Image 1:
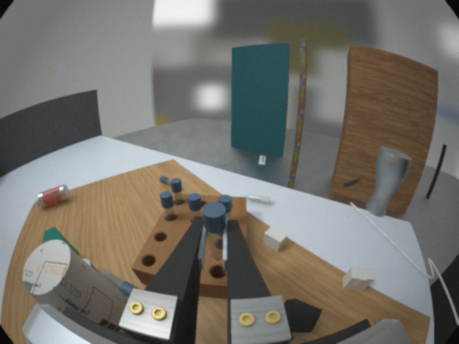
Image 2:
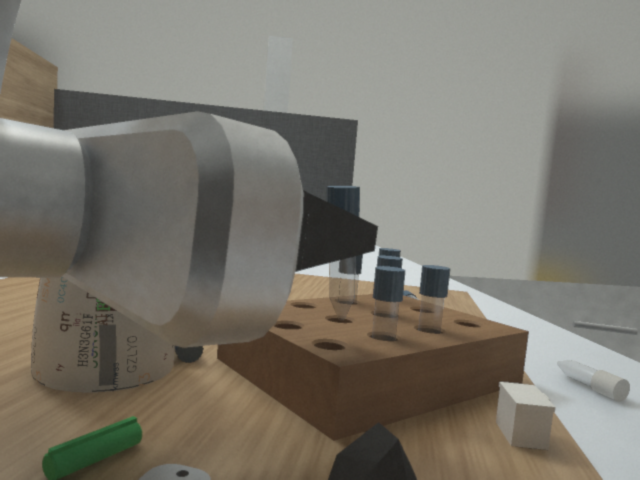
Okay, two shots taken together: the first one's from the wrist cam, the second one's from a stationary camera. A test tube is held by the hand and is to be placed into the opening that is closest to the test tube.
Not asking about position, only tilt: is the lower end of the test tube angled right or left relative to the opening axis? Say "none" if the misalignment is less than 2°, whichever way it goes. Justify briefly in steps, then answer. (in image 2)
Lower end at (341, 319)
50 mm back along its center line: (343, 205)
If it were straight, that would be at (351, 205)
The difference has a component of 8.3 px left
At about 2.36 px/mm, that's 8.3 / 2.36 = 3.5 mm
Its top leans asin(3.5 / 50) = 4° that way, so its lower end points right
Answer: right
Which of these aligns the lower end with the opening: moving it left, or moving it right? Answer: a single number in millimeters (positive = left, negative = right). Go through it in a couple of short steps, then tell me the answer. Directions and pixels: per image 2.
Lower end at (341, 319), opening at (329, 344)
Gap along the axis ≈ 10.4 mm
Pushed straight in, it lands at (339, 342)
Its miss has a component of 9.5 px right
Scale that way ≈ 2.3 px/mm
Offset = 9.5 / 2.3 = 4.1 mm
Answer: 4.1
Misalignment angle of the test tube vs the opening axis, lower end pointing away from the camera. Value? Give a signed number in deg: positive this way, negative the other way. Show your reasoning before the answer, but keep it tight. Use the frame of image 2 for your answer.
If it were straight, the test tube would be seen about 76° from end-on
It's seen about 72° from end-on
Its top leans 76 - 72 = 4° toward the camera, so its lower end points away from the camera
Answer: 4
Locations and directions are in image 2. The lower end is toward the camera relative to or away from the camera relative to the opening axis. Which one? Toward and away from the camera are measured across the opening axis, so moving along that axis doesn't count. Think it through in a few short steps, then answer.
Image 2: lower end at (341, 319), opening at (329, 344)
Image 1: lower end at (217, 259), opening at (218, 271)
Let g be the gap along the axis, d the offset away from image 2's camera, and s the offset to the right in image 2
s ≈ 4.1 mm
In image 2 it looks 11.1 mm out along the axis: 0.96 g + 0.29 d = 11.1
In image 1 it looks 0.5 mm across the axis (right is positive): -0.63 d + 0.77 s = 0.5
Solving: g = 10.3 mm, d = 4.2 mm
Answer: away
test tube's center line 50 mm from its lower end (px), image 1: (214, 218)
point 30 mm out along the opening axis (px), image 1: (216, 249)
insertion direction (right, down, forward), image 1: [-0.01, 0.91, 0.42]
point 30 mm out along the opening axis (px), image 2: (335, 275)
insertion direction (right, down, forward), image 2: [-0.08, 0.99, 0.10]
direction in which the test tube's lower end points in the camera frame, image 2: [-0.01, 0.99, 0.17]
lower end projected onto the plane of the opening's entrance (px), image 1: (218, 265)
